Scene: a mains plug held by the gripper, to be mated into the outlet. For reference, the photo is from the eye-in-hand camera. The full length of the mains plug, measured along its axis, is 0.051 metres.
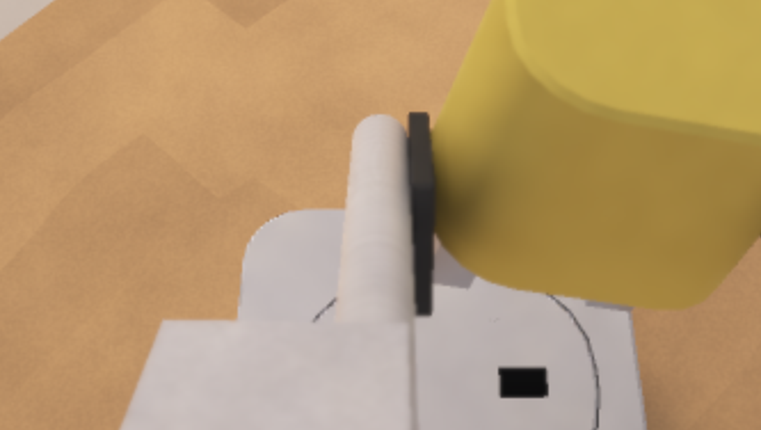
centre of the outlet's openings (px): [444, 383]
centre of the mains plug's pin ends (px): [525, 285]
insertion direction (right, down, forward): [0.04, 0.71, 0.70]
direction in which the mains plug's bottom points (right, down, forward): [-0.25, 0.70, 0.67]
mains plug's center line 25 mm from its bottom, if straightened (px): [530, 174]
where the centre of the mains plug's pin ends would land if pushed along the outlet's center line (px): [520, 364]
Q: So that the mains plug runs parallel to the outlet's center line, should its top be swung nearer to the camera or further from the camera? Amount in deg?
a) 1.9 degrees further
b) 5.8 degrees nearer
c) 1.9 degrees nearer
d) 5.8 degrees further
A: c
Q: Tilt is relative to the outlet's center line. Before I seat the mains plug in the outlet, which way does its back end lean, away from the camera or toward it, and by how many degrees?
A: Away from the camera, by 1.9 degrees.
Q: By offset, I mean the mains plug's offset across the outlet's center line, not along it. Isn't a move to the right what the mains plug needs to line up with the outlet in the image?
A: No
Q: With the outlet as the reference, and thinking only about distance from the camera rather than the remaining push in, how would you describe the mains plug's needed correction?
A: Closer to the camera
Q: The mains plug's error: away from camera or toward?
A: Away from the camera.
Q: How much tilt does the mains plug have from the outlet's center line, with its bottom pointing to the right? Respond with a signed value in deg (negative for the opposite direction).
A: -16.9
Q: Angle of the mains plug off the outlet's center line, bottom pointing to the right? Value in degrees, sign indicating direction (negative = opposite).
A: -16.9
